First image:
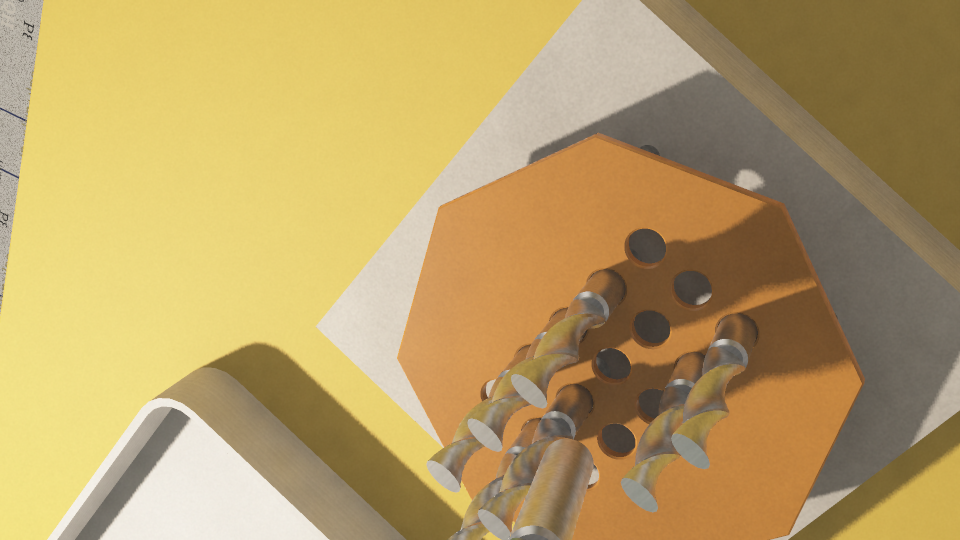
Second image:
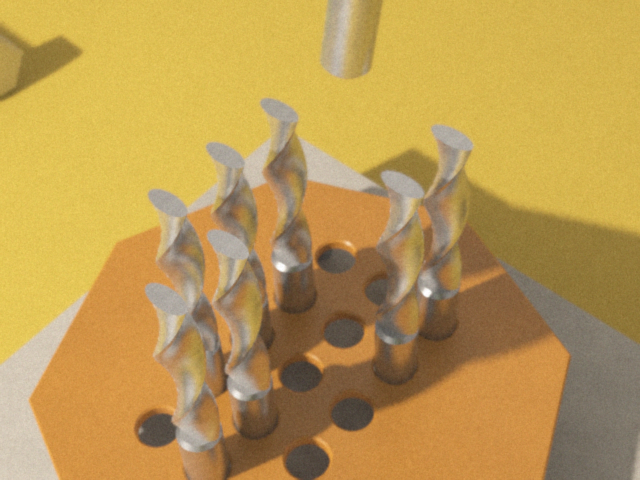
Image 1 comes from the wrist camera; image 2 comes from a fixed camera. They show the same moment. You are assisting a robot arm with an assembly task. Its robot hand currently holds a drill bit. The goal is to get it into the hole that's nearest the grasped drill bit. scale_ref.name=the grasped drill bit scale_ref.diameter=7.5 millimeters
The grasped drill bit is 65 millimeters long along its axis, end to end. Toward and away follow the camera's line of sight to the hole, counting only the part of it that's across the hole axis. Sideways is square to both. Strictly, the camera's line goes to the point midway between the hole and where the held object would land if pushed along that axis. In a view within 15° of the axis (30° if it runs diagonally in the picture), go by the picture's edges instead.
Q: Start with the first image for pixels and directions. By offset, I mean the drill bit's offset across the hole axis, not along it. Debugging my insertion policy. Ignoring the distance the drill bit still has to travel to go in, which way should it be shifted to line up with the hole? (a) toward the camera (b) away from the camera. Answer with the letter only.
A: b
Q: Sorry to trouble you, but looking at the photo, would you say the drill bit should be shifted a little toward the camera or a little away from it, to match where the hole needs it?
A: away
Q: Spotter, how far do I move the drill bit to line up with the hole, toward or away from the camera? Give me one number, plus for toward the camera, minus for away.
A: -3.9 mm
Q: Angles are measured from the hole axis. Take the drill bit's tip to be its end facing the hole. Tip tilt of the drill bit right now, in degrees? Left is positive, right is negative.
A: +5°
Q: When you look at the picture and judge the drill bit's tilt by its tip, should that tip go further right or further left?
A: The tip should go further right.
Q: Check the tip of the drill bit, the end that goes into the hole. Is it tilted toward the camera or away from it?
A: Away from it
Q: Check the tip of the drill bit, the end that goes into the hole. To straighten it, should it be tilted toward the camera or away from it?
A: Toward the camera
